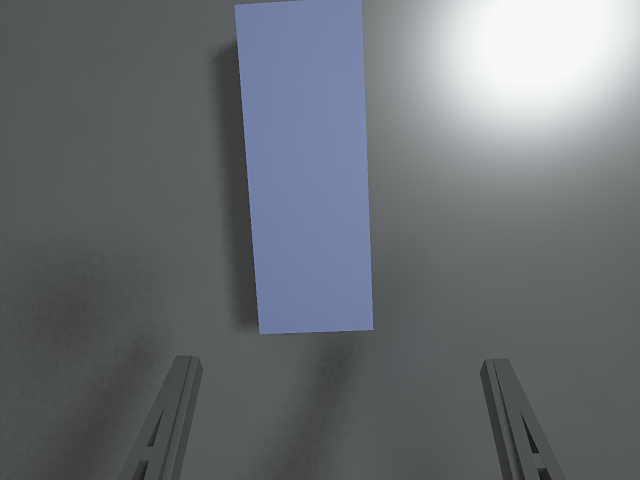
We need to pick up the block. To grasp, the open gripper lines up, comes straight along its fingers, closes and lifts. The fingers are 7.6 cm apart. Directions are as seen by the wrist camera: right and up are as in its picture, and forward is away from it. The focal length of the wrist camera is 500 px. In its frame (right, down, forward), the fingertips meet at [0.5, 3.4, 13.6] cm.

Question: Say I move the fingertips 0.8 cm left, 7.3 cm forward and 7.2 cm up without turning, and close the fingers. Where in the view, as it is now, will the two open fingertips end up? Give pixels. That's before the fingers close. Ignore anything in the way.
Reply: [224, 148] and [406, 147]

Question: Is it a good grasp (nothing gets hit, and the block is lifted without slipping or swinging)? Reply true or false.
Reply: true

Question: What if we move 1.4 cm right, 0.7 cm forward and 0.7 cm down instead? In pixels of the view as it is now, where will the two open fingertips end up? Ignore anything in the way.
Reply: [257, 381] and [523, 384]

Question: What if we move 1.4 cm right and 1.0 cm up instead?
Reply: [253, 325] and [535, 327]

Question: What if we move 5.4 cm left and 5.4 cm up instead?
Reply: [3, 166] and [279, 164]

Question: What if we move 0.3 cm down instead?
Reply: [201, 374] and [481, 377]

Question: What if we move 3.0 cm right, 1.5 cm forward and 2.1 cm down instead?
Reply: [312, 417] and [567, 421]

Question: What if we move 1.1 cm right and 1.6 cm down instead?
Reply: [242, 418] and [523, 423]

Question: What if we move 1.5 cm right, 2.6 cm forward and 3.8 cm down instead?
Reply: [264, 460] and [500, 464]
